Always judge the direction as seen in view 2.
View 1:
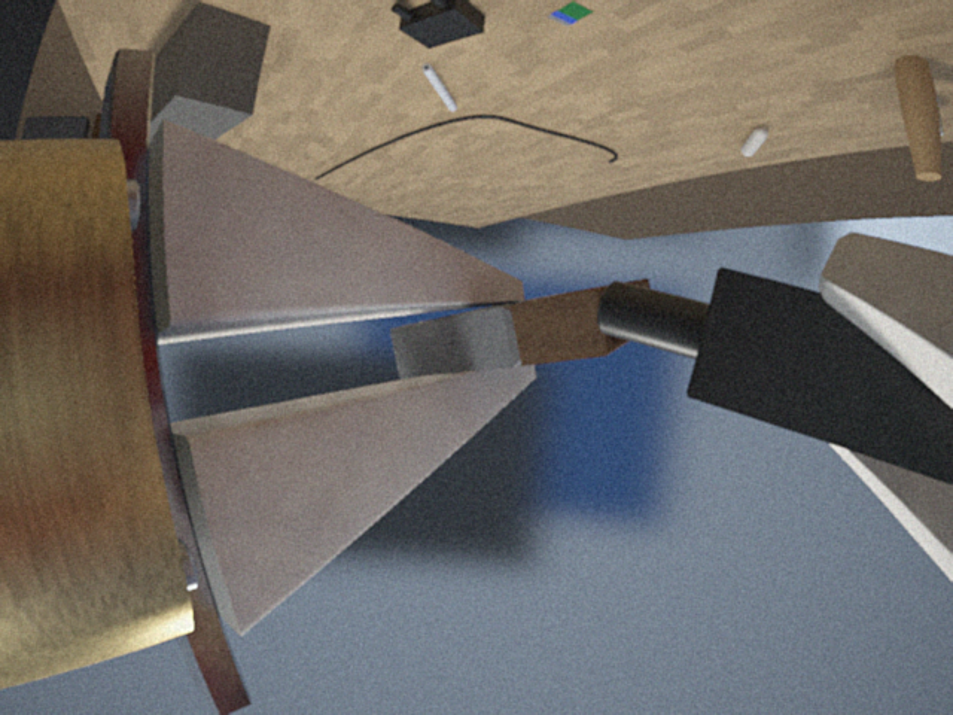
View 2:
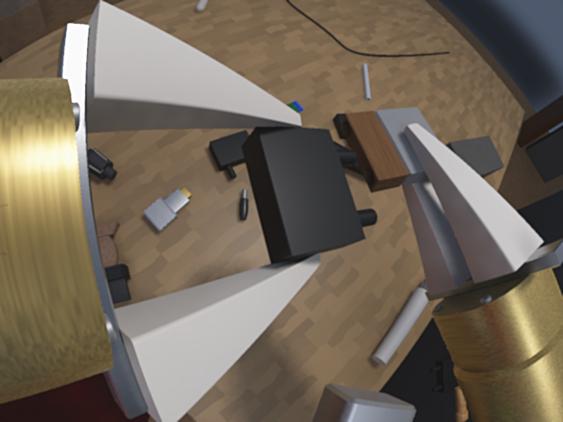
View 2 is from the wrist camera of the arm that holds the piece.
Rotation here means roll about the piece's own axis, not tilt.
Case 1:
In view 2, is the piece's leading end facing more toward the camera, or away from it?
Away

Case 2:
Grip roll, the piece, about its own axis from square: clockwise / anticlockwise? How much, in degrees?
Anticlockwise, 18 degrees

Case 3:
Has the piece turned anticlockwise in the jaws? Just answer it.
Yes
